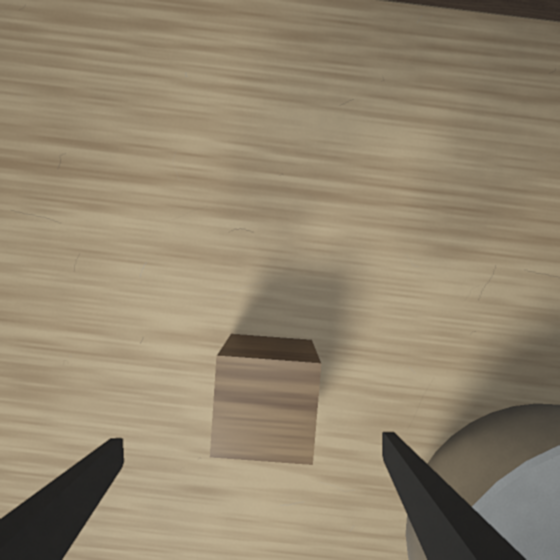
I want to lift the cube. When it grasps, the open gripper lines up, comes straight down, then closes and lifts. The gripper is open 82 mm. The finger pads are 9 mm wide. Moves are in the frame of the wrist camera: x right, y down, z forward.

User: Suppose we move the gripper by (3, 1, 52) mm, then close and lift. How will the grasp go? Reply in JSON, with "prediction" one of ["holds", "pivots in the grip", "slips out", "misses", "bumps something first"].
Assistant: {"prediction": "holds"}
